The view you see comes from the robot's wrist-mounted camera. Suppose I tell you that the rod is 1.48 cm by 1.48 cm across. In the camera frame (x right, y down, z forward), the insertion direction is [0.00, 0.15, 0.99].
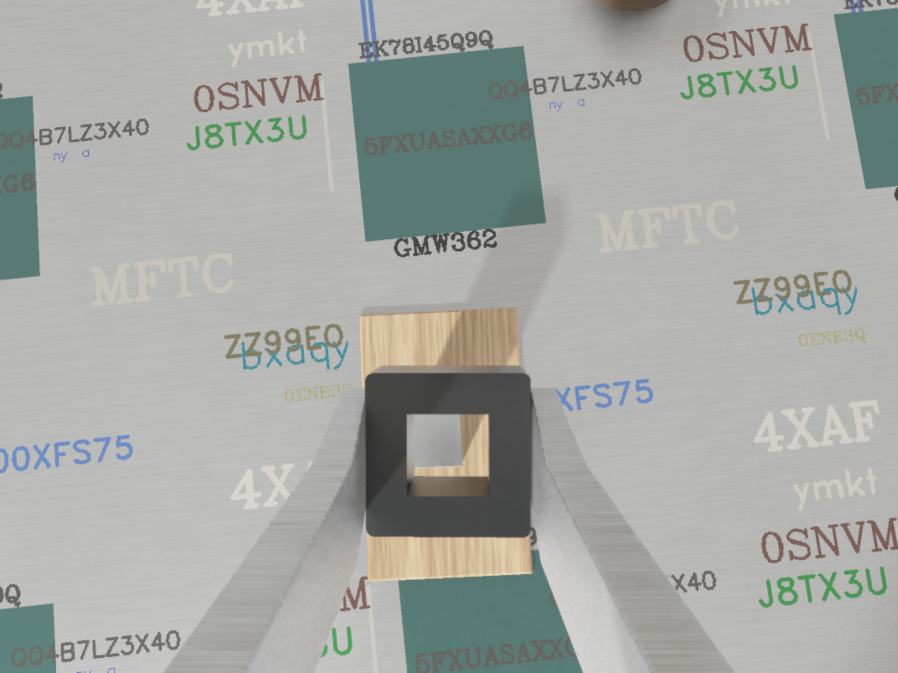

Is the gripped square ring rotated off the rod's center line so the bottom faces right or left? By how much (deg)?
1.9° right

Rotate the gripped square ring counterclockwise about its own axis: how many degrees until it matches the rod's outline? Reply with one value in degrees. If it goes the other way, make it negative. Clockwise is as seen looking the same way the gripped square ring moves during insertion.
2.7

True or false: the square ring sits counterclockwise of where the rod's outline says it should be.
False.

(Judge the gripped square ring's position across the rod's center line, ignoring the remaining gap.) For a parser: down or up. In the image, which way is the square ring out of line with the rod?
down

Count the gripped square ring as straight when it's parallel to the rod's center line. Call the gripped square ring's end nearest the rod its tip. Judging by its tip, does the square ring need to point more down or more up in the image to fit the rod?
down

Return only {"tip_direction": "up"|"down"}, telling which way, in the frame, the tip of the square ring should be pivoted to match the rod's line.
{"tip_direction": "down"}

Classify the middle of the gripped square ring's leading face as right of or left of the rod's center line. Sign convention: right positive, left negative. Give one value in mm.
4.7

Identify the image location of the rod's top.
(432, 438)

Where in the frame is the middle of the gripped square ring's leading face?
(450, 439)

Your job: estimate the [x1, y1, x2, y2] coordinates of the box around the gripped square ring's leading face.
[376, 365, 525, 513]

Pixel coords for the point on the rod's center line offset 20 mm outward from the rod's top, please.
(431, 435)

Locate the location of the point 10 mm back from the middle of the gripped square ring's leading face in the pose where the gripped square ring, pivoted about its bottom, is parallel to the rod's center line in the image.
(451, 437)

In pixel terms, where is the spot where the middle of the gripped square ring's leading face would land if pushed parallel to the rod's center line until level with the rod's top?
(450, 445)

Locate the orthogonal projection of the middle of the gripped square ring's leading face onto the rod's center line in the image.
(428, 430)

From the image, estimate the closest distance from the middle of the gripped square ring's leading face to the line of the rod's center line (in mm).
5.0
